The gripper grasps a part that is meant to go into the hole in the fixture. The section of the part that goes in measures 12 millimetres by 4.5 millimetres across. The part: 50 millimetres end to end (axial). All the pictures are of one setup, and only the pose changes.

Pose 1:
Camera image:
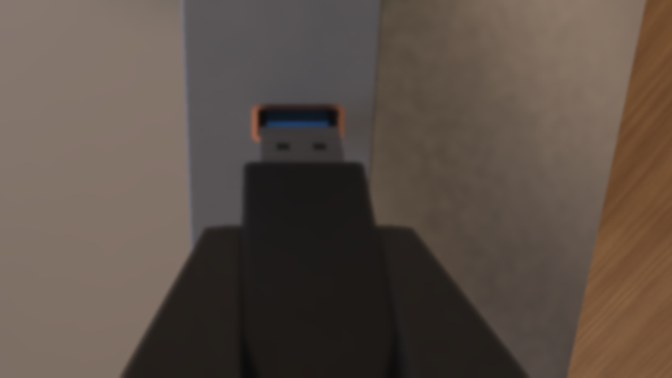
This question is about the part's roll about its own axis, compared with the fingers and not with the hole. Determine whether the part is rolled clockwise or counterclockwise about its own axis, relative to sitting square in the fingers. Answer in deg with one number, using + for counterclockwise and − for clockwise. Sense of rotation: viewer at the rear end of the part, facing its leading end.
0
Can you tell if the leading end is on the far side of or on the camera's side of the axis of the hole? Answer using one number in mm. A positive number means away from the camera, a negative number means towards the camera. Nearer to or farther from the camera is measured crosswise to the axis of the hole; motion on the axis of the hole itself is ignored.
0.0
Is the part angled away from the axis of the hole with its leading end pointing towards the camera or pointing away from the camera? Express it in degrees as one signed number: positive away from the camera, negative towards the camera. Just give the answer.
0
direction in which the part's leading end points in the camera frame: [0.00, -0.43, 0.90]

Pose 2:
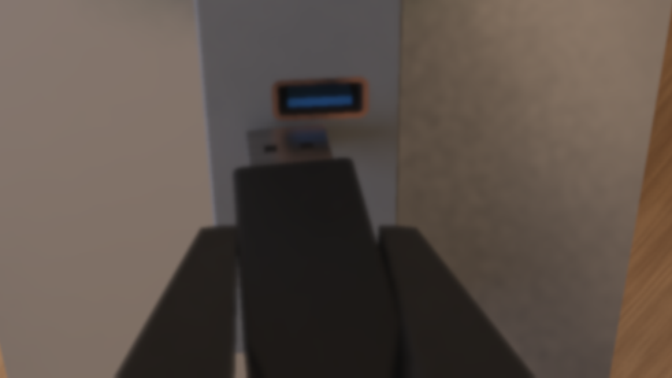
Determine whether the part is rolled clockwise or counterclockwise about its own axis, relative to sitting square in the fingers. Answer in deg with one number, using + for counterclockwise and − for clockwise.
4
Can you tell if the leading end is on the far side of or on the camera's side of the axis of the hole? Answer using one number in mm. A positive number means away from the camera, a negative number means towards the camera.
5.8
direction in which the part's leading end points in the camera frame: [-0.06, -0.42, 0.90]

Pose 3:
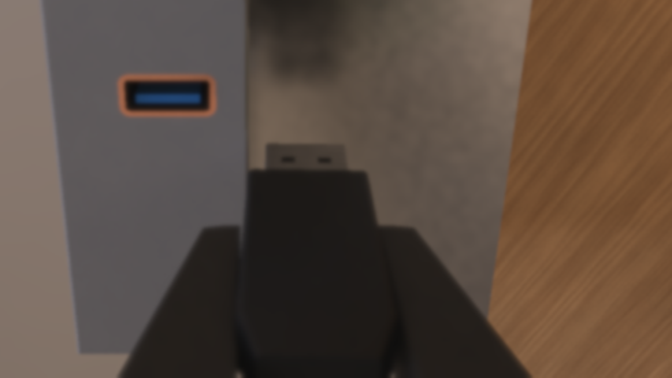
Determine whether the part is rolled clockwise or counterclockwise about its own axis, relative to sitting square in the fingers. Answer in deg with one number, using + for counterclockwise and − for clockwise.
0
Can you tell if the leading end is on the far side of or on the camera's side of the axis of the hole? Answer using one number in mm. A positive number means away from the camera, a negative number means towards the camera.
9.2
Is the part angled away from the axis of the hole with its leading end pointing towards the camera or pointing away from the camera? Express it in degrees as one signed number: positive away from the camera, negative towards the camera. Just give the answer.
6
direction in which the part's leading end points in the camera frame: [0.03, -0.31, 0.95]

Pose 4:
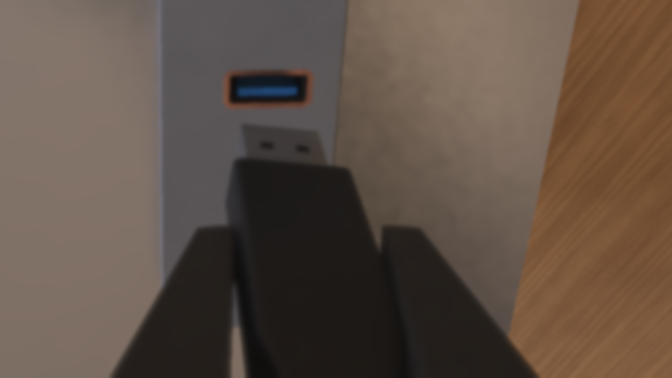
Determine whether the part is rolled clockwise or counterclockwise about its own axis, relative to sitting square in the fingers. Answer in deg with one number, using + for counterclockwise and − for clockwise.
-10
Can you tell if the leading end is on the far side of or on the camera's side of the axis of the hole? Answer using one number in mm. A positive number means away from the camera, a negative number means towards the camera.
2.5
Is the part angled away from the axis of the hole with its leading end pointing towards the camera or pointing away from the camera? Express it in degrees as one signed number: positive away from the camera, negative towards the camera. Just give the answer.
0
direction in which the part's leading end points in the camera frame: [-0.10, -0.42, 0.90]

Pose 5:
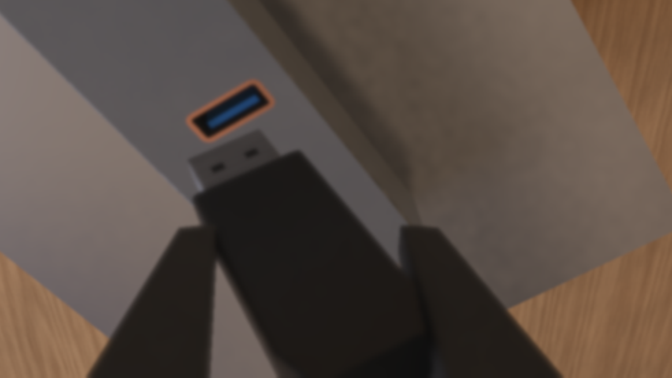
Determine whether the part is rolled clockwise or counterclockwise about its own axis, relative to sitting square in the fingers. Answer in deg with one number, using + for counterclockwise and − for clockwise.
16
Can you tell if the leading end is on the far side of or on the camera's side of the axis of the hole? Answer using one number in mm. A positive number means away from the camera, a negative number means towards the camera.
-2.3
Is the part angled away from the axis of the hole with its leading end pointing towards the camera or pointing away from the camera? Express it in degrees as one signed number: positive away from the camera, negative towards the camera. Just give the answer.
12
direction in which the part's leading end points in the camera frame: [-0.33, -0.32, 0.89]
